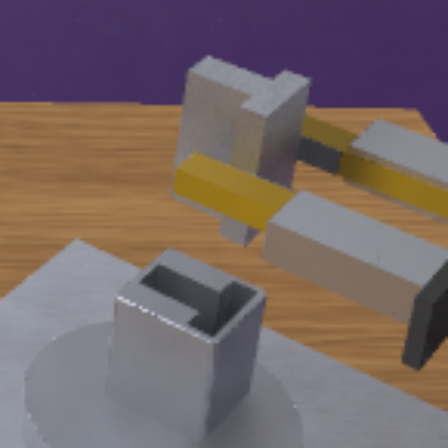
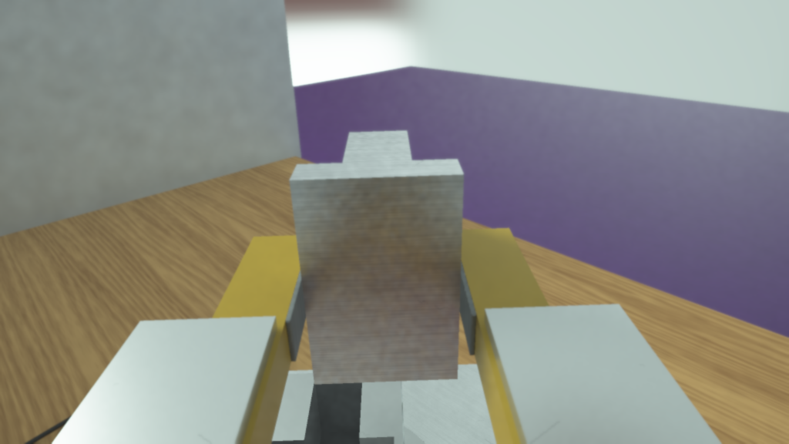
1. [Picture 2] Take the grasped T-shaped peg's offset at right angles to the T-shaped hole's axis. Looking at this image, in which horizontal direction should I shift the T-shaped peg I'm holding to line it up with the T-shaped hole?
To the left.

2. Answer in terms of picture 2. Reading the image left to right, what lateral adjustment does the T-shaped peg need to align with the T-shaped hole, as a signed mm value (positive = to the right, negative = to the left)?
-16 mm

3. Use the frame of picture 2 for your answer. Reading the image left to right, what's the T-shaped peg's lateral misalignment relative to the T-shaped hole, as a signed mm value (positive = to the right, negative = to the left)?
+16 mm
